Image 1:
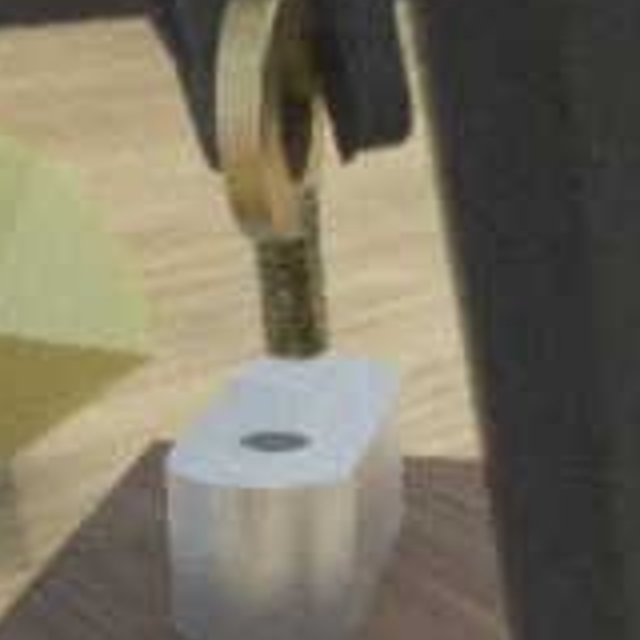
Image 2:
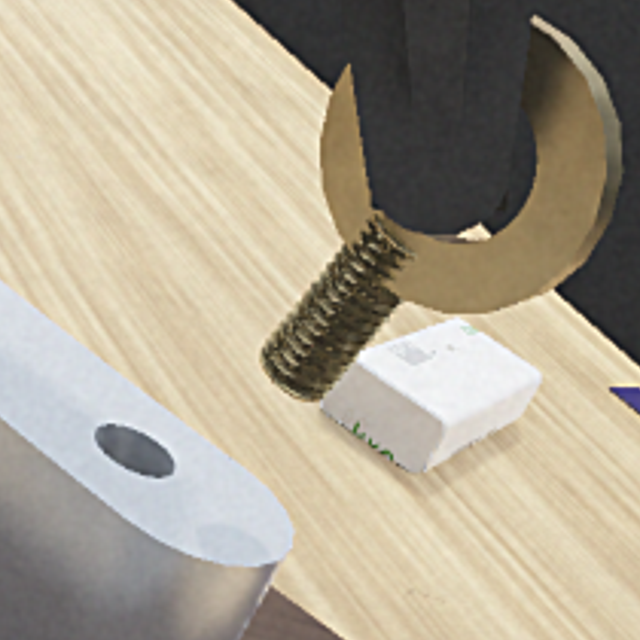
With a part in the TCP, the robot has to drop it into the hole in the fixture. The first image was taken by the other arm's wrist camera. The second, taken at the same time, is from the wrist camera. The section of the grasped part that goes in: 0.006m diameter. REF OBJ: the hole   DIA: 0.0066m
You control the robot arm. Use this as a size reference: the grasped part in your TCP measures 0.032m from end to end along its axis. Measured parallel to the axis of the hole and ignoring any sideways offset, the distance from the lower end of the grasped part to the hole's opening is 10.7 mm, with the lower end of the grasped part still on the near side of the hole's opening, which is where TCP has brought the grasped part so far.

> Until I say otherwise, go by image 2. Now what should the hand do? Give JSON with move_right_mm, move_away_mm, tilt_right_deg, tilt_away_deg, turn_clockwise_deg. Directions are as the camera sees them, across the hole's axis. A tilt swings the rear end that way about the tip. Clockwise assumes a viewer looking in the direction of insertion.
{"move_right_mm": -7.5, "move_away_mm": -1.0, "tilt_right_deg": -10, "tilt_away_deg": 6, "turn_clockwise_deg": 0}
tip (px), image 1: (298, 348)
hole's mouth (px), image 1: (274, 441)
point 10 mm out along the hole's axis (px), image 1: (271, 335)
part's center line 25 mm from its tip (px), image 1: (269, 65)
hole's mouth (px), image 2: (135, 450)
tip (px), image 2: (290, 375)
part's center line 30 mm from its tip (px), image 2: (548, 57)
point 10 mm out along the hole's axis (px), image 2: (191, 339)
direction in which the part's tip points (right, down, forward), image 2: [-0.60, 0.75, 0.27]
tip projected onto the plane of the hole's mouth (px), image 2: (227, 492)
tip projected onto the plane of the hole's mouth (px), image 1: (300, 465)
